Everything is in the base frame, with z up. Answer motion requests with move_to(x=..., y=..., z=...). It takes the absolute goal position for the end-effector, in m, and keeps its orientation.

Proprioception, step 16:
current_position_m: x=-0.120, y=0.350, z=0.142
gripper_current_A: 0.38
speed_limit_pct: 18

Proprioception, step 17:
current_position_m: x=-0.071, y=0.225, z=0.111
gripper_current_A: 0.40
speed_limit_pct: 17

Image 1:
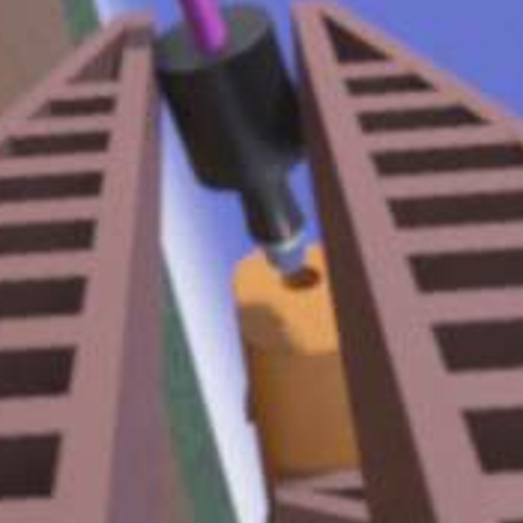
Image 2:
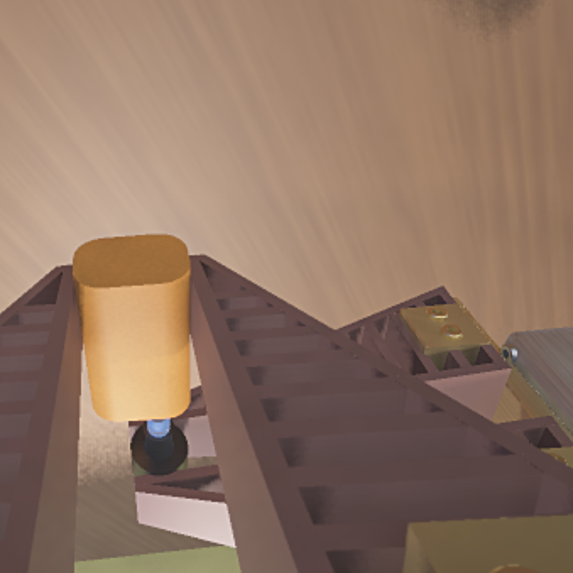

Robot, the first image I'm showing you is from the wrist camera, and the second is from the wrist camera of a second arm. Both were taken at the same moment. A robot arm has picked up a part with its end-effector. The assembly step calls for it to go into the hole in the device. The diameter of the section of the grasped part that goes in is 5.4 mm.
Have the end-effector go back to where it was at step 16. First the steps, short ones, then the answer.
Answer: Now at x=-0.071, y=0.225, z=0.111
Move by x=-0.049, y=0.125, z=0.031
x: -0.071 - 0.049 = -0.120
y: 0.225 + 0.125 = 0.350
z: 0.111 + 0.031 = 0.142
Answer: move_to(x=-0.120, y=0.350, z=0.142)

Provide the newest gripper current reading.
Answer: 0.40 A
